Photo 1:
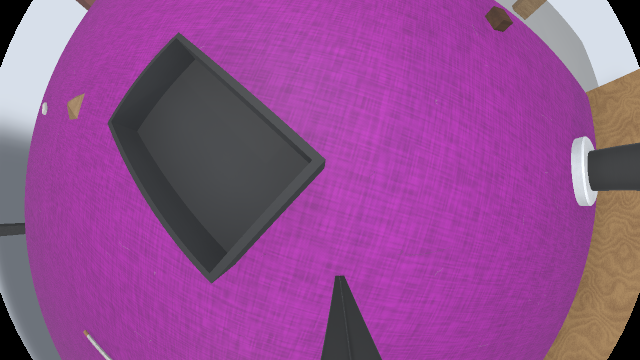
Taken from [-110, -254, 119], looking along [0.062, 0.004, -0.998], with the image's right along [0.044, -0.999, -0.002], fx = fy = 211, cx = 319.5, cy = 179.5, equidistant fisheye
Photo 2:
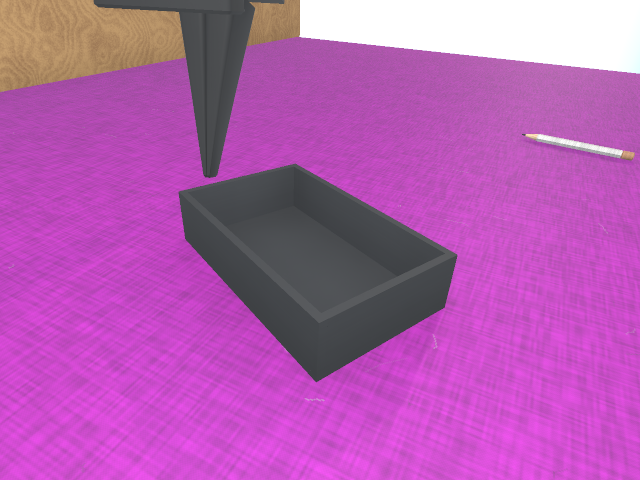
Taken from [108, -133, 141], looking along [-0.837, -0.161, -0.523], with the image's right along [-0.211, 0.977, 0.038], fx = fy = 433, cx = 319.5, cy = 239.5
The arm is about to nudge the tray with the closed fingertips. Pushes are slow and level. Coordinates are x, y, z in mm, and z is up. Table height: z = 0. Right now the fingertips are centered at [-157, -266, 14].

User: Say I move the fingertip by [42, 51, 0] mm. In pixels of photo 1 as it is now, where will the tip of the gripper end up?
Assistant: [245, 200]

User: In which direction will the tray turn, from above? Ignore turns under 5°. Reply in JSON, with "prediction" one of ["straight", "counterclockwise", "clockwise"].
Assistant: {"prediction": "straight"}

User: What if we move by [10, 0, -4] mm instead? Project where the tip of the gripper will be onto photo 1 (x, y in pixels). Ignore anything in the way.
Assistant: [339, 264]

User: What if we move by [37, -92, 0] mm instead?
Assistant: [483, 214]

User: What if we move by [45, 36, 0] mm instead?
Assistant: [273, 196]
